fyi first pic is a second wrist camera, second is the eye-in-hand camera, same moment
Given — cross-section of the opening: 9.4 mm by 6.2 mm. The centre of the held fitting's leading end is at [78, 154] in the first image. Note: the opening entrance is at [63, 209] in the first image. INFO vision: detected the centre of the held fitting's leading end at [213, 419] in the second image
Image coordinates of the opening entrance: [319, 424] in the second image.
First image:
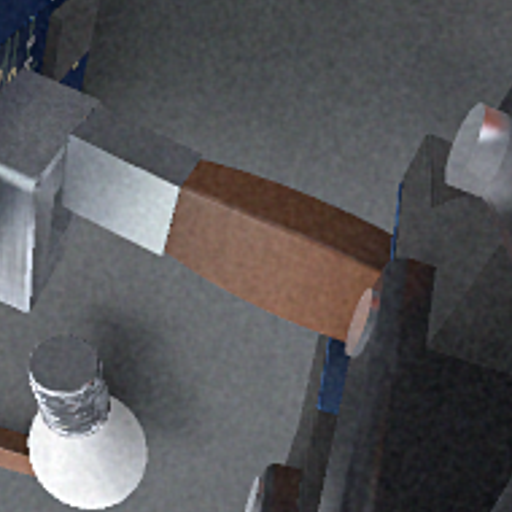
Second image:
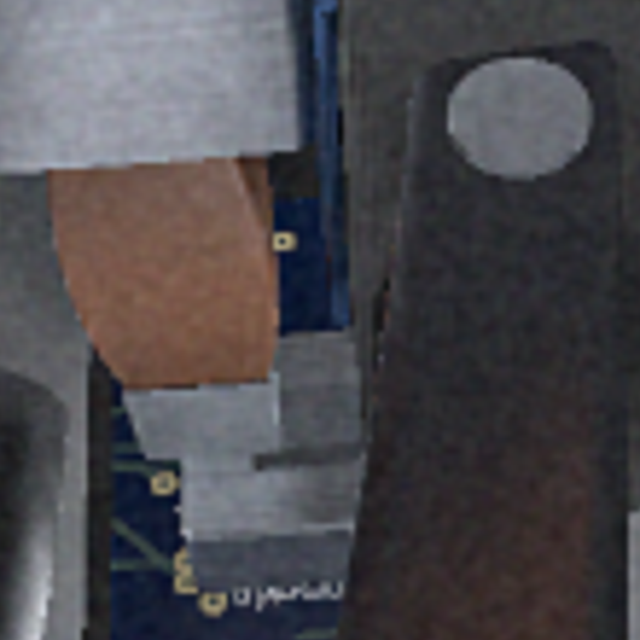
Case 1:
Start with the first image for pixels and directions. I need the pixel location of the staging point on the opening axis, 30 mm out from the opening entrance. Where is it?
[328, 313]
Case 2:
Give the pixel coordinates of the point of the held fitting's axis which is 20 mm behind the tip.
[259, 241]
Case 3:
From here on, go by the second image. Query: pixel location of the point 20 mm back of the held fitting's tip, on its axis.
[180, 285]
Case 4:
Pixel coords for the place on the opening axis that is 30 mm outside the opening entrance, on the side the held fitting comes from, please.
[301, 156]
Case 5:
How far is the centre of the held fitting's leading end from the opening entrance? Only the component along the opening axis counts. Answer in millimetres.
0.5 mm
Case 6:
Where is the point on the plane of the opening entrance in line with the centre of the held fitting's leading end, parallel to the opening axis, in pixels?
[214, 423]
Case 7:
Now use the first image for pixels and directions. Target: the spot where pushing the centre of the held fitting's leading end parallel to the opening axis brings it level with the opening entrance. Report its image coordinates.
[74, 153]
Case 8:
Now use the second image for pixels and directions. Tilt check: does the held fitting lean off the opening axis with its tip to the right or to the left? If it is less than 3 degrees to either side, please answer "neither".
neither
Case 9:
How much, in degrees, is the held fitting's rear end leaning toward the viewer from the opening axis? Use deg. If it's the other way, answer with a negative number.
6
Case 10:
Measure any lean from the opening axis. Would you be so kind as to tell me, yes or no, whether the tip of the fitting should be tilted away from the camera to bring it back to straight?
No
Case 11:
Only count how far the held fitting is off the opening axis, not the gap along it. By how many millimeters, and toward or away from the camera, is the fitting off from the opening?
1.2 mm away from the camera.
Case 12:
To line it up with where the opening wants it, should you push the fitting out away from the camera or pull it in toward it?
Pull in
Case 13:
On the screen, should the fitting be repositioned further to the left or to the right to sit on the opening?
It should be repositioned further to the right.
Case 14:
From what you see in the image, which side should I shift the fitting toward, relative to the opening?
The right
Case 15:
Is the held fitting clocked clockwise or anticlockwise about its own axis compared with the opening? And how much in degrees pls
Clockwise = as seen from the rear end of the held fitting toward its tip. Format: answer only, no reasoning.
Clockwise, 1 degree
